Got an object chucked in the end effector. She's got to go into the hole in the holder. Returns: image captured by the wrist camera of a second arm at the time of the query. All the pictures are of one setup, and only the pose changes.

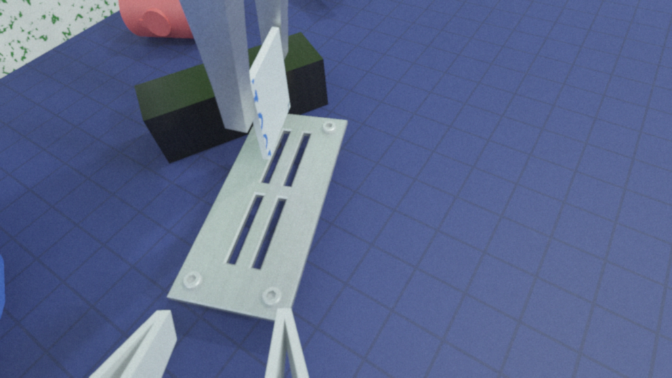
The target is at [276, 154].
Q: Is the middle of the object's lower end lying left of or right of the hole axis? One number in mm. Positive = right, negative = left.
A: 2.3
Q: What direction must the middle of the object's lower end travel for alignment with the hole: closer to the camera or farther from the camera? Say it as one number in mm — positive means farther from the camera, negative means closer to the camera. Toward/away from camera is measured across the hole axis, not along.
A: -3.7
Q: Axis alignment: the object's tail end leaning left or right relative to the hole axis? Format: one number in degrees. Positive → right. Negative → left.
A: 2
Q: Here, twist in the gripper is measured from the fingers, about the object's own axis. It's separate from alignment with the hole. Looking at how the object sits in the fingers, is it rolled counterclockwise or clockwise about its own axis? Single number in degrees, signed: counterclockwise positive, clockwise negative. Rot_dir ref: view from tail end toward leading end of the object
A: 0
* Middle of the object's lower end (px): [277, 131]
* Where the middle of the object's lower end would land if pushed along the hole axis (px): [280, 145]

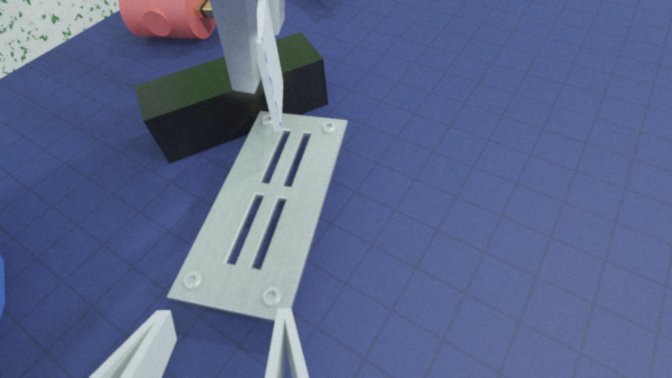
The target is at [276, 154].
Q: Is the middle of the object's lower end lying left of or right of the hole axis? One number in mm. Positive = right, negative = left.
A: 5.0
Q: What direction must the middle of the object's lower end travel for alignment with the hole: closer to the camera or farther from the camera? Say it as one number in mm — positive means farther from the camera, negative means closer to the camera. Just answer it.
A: -8.6
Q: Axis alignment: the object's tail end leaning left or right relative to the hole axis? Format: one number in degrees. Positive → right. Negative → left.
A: 1
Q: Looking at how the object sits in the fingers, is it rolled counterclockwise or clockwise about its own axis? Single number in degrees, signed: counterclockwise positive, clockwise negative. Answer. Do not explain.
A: 12
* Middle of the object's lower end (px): [279, 105]
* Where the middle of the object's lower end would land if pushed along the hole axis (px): [285, 134]

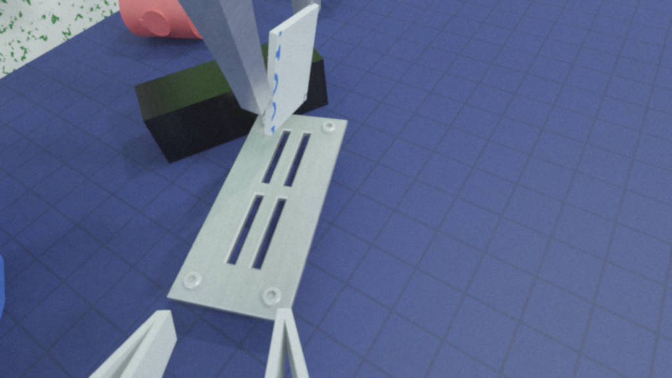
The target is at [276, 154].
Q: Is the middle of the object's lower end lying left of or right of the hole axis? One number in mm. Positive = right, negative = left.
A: 6.4
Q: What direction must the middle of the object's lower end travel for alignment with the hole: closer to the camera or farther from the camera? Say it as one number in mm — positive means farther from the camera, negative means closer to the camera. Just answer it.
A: -1.8
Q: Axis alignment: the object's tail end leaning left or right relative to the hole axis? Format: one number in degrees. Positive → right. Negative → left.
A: 15
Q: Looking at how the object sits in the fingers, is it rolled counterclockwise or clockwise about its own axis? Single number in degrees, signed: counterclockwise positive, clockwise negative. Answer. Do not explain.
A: -3
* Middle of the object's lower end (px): [286, 115]
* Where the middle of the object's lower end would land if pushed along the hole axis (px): [293, 146]

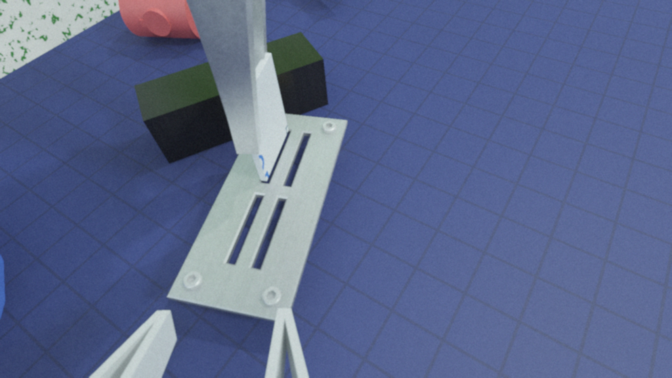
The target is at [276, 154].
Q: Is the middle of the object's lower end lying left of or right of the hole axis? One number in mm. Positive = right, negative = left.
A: -0.3
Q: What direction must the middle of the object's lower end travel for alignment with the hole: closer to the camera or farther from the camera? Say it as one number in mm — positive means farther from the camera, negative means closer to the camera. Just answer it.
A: -0.2
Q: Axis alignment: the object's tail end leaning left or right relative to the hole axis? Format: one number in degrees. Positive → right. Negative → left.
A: 0
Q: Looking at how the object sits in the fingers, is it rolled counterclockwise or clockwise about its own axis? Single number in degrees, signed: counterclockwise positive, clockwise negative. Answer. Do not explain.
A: -14
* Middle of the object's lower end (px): [275, 154]
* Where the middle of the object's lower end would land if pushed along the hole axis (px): [275, 154]

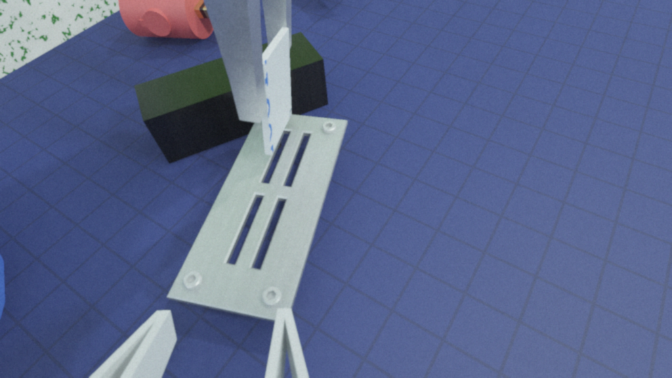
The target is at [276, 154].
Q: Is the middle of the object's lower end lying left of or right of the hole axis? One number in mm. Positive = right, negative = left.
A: 2.8
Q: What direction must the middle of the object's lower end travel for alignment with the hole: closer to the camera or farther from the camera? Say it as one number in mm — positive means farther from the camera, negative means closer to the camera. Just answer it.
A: -5.1
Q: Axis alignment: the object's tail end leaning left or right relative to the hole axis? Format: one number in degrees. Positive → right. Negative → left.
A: 9
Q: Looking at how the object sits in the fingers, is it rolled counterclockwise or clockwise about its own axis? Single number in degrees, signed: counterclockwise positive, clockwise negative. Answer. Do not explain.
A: -2
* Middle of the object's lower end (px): [279, 133]
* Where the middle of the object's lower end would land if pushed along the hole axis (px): [281, 142]

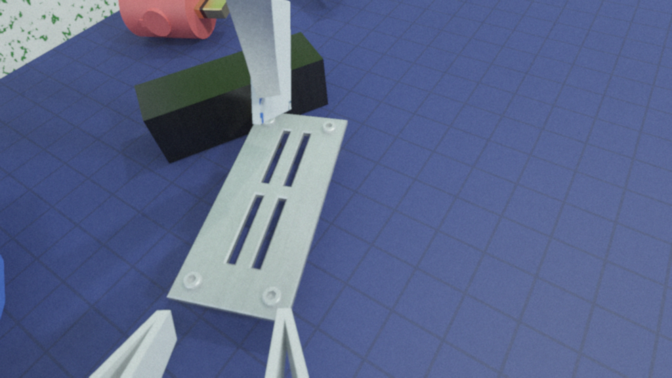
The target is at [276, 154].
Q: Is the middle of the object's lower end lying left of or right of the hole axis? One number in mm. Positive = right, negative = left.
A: 2.3
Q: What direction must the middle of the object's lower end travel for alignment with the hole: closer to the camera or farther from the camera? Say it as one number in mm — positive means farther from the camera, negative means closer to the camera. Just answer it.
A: 3.7
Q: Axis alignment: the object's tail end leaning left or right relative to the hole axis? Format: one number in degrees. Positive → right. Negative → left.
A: 13
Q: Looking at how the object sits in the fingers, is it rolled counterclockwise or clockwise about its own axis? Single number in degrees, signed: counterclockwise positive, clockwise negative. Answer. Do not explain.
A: -30
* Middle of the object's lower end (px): [273, 116]
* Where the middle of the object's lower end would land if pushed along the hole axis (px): [285, 160]

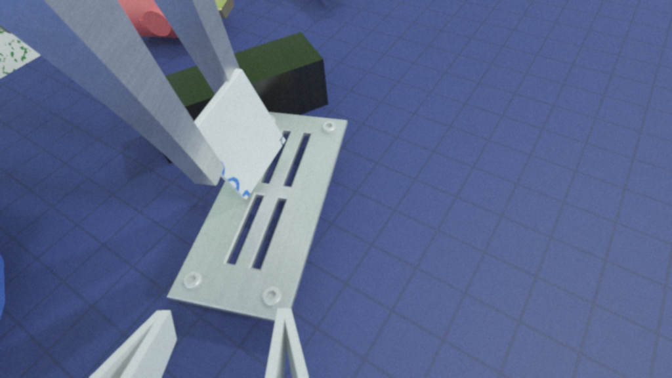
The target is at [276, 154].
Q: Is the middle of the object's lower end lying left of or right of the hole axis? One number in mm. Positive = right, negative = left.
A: -5.1
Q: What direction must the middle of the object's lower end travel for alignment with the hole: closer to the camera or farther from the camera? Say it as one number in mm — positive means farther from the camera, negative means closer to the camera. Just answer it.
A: 7.8
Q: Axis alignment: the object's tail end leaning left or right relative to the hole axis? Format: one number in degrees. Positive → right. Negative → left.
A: -13
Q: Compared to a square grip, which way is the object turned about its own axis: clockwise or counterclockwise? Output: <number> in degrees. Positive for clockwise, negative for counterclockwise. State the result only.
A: 17
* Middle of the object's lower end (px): [264, 168]
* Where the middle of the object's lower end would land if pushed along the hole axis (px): [266, 175]
